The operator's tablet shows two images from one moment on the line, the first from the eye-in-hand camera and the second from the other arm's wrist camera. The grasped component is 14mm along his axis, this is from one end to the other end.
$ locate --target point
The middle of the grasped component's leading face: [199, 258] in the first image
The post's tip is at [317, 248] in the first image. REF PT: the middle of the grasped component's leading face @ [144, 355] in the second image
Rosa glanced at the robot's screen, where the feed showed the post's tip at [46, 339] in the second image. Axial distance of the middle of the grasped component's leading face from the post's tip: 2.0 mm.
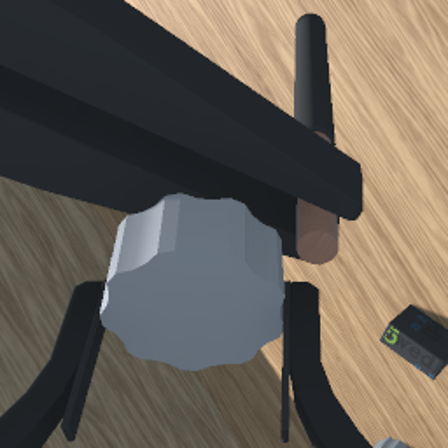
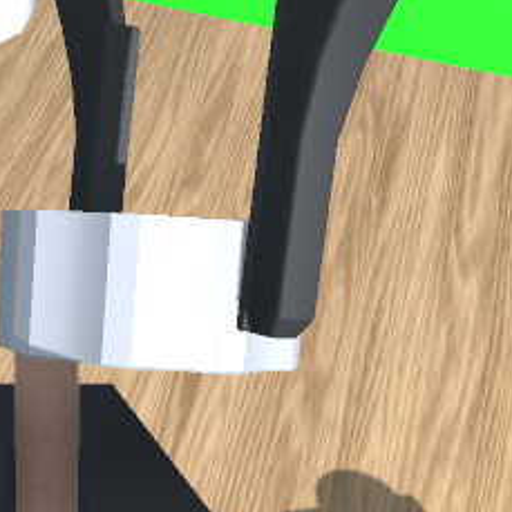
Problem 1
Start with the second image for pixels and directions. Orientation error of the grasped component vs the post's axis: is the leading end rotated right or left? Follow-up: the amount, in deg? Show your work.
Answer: Leading end at [144, 355]
10 mm back along its center line: [151, 261]
If it were straight, that would be at [146, 262]
The difference has a component of 5.6 px right
At about 9.48 px/mm, that's 5.6 / 9.48 = 0.6 mm
Its back end leans asin(0.6 / 10) = 3° that way, so its leading end points left
So: 3° left
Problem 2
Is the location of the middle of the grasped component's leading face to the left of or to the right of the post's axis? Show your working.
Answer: Leading end at [144, 355], post at [46, 339]
Gap along the axis ≈ 2.0 mm
Pushed straight on, it lands at [144, 374]
Its miss has a component of 97.2 px right
Scale that way ≈ 8.62 px/mm
Offset = 97.2 / 8.62 = 11.3 mm
So: right
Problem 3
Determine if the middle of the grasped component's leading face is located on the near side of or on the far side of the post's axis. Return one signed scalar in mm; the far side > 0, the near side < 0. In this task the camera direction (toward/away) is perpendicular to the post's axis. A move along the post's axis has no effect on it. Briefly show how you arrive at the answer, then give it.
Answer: The second image: leading end at [144, 355], post at [46, 339]
The first image: leading end at [199, 258], post at [317, 248]
Let g be the gap along the axis, d the offset away from the second image's camera, and s the offset to the right in the second image
s ≈ 11.3 mm
In the second image it looks -1.7 mm out along the axis: 0.98 g + 0.18 d - 0.01 s = -1.7
In the first image it looks -22.6 mm across the axis (right is positive): 0.86 d - 0.51 s = -22.6
Solving: g = 2.0 mm, d = -19.6 mm
So: -19.6
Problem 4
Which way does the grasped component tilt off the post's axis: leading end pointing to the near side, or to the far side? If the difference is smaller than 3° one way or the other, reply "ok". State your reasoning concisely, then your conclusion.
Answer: Leading end at [144, 355]
10 mm back along its center line: [151, 261]
If it were straight, that would be at [146, 262]
The difference has a component of 1.3 px to the far side
At about 1.2 px/mm, that's 1.3 / 1.2 = 1.1 mm
Its back end leans asin(1.1 / 10) = 6° that way, so its leading end points to the near side
So: near side
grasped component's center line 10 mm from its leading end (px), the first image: [196, 297]
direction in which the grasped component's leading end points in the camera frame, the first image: [-0.06, -0.71, 0.71]
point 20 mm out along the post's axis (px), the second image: [46, 176]
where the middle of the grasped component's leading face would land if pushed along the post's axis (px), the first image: [200, 251]
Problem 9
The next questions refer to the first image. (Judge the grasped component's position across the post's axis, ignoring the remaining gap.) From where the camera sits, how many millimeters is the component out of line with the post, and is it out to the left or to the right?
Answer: 22.3 mm, to the left
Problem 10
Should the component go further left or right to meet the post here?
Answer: right
